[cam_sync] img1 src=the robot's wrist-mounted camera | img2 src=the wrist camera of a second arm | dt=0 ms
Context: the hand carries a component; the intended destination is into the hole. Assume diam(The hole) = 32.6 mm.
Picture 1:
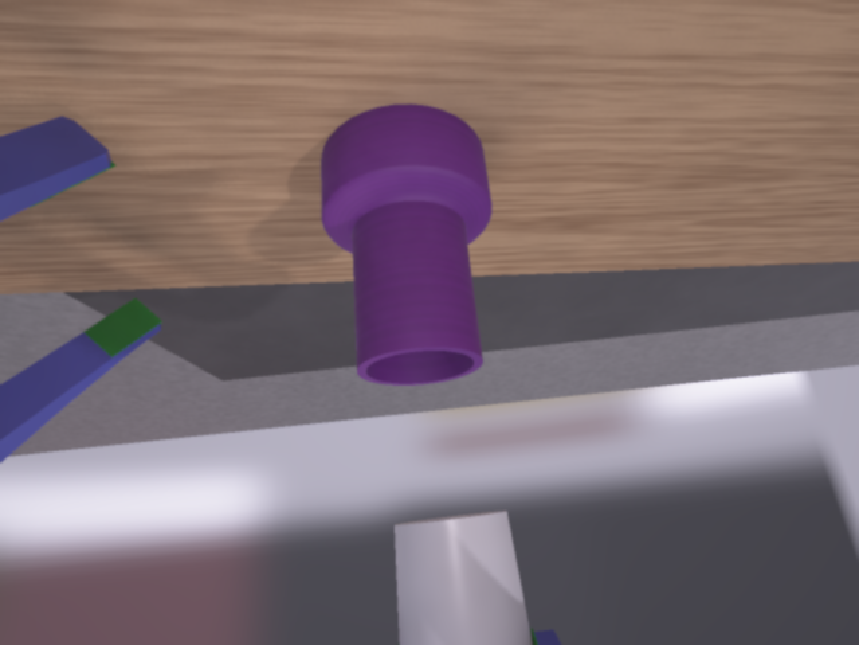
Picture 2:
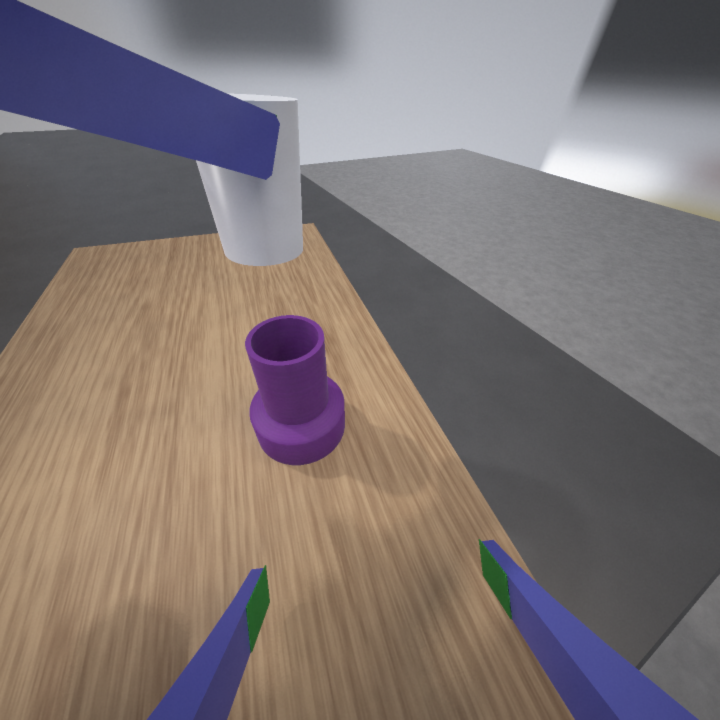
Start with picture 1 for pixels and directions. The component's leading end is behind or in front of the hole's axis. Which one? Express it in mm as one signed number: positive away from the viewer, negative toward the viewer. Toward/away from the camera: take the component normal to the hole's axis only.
-0.6
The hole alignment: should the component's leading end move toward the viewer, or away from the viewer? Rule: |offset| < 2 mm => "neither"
neither
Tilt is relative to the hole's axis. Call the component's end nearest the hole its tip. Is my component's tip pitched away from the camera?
No.
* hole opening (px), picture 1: [420, 368]
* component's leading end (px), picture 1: [450, 517]
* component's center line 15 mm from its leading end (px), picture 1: [457, 579]
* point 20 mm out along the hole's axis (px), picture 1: [426, 435]
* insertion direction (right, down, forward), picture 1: [-0.09, -0.93, 0.36]
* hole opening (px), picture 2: [285, 338]
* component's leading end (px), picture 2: [264, 249]
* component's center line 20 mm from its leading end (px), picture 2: [255, 193]
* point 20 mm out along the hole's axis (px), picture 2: [278, 303]
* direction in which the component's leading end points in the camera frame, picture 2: [-0.04, 0.73, 0.68]
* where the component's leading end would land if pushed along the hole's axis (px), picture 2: [281, 332]
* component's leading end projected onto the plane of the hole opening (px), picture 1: [436, 366]
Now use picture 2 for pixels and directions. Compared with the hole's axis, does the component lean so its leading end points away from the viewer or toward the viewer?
toward
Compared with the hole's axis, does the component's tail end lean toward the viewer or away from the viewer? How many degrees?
2 degrees away
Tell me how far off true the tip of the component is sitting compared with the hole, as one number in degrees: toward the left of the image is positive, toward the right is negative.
2°
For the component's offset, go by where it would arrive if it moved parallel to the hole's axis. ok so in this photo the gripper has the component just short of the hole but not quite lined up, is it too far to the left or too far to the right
too far to the left
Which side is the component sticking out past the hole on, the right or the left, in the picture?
left
